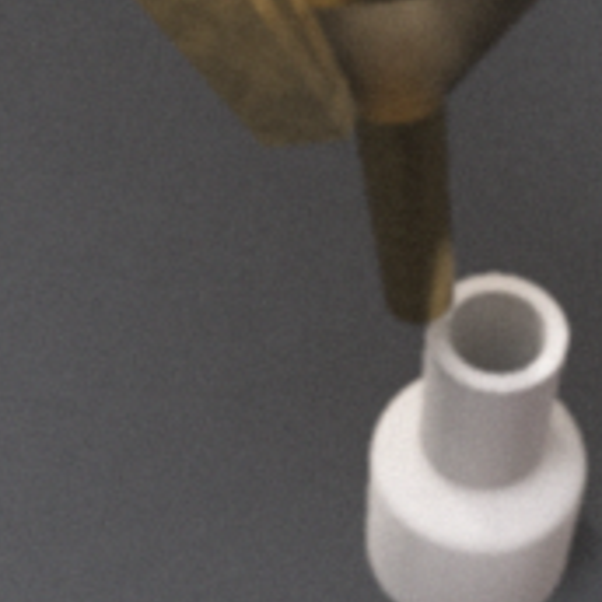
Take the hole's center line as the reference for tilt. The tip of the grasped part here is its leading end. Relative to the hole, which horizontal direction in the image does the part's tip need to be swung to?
Left

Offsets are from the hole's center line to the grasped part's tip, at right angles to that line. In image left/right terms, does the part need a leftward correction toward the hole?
No

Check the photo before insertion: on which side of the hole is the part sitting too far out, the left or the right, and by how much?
The left, 6.9 mm

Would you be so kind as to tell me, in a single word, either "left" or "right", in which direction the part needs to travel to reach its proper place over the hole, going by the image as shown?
right

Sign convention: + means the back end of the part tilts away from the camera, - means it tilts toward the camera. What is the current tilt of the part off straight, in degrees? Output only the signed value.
+7

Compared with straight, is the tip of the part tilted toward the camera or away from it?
The tip is tilted 7° toward the camera.
